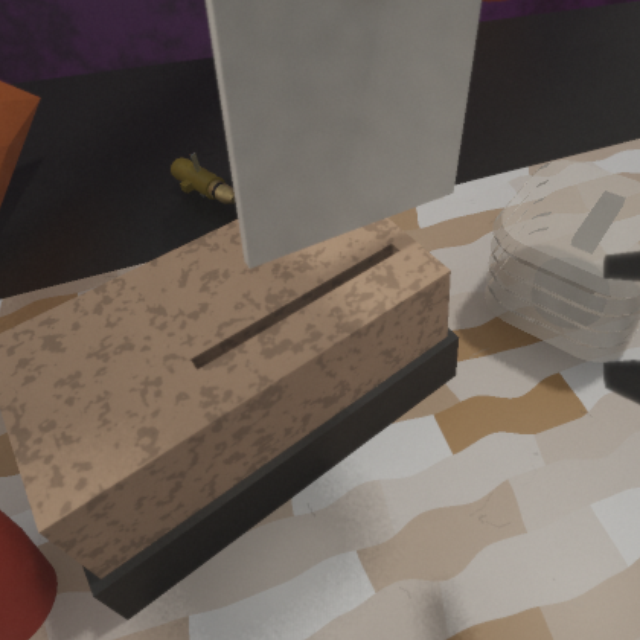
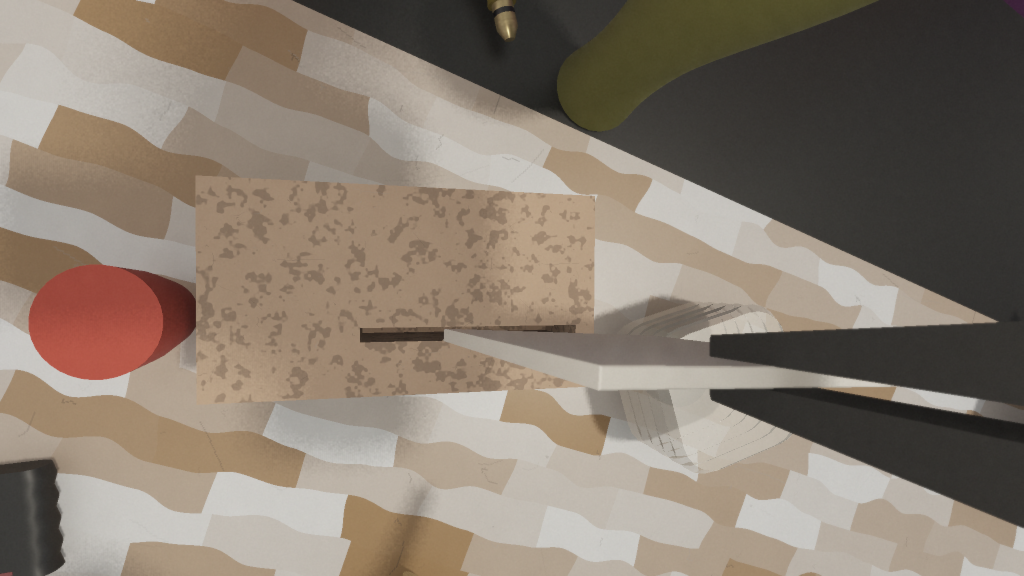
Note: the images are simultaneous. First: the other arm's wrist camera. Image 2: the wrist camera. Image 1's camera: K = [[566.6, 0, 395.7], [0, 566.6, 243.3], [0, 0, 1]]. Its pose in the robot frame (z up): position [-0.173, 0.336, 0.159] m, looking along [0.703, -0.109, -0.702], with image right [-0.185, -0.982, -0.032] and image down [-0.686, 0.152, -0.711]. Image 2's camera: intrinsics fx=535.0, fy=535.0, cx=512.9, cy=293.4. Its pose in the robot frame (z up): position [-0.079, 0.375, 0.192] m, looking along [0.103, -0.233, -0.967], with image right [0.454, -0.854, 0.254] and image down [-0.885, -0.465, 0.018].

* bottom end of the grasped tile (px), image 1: x=358, y=224
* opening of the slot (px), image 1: x=303, y=300
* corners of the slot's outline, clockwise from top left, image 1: x=190, y=359, x=391, y=243, x=400, y=250, x=197, y=370
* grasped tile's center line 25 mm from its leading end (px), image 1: x=360, y=133
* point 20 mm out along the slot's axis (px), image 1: x=290, y=244
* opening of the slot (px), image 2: x=473, y=333
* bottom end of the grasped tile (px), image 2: x=556, y=337
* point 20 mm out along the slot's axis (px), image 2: x=489, y=340
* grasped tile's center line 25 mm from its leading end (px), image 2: x=609, y=347
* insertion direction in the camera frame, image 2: [-0.25, -0.02, 0.97]
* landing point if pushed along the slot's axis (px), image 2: x=538, y=332
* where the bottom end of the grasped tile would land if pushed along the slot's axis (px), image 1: x=363, y=266

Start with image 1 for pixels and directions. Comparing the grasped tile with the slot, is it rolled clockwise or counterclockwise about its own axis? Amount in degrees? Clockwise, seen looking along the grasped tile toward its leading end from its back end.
clockwise, 3°

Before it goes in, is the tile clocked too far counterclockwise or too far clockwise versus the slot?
clockwise

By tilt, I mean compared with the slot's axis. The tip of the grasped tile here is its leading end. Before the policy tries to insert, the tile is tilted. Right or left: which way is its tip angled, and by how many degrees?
Left, 6 degrees

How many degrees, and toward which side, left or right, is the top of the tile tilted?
6 degrees, right

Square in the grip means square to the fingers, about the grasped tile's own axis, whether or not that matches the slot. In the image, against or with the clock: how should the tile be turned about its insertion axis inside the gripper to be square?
against the clock

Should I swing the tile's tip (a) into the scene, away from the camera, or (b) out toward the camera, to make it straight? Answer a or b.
a

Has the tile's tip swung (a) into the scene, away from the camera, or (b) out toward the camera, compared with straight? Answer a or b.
b

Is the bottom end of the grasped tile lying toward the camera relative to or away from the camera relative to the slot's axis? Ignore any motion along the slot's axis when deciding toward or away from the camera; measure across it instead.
away

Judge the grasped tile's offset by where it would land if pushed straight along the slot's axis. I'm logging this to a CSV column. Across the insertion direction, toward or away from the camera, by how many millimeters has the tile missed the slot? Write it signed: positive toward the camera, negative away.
-8.2
